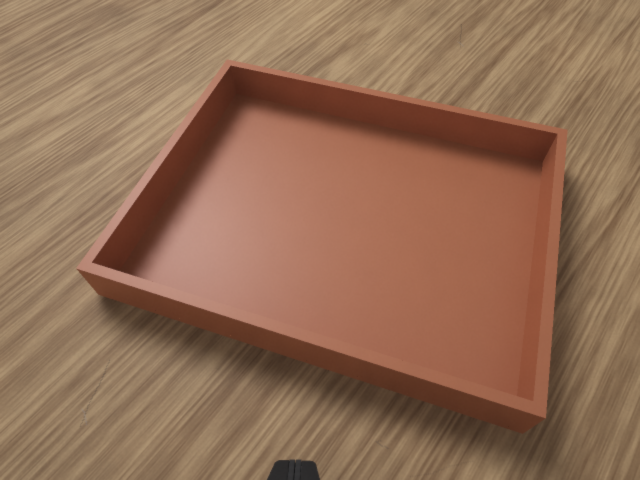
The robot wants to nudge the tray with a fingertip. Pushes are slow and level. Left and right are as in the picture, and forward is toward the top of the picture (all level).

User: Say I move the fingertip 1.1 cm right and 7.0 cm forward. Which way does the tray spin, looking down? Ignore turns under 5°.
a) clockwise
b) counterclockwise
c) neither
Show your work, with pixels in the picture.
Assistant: The push goes from (295, 467) to (329, 267).
In the picture, it goes mostly up.
The center of mass is at (344, 215). Projected to the push's height, it's at (344, 203).
The push's line passes through the center of mass.
Pushing up, through the center of mass, slides it with almost no turn.
Answer: c
